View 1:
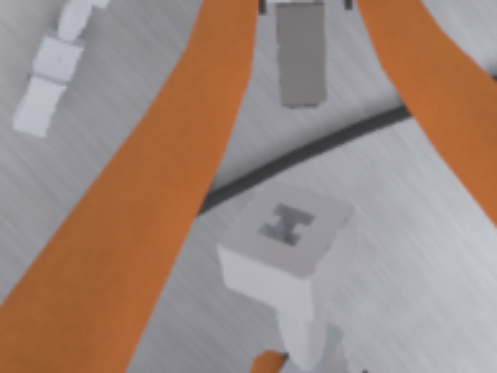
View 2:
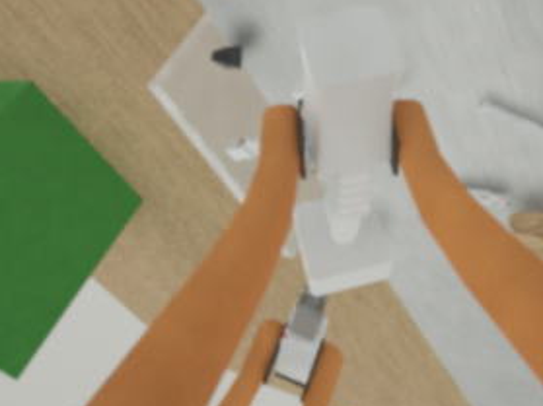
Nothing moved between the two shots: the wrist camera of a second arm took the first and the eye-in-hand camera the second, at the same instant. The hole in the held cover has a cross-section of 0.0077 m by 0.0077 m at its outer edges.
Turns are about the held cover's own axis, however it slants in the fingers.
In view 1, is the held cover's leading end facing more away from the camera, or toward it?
Toward
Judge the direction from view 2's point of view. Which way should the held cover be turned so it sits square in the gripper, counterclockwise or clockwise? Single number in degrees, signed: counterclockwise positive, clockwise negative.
-12
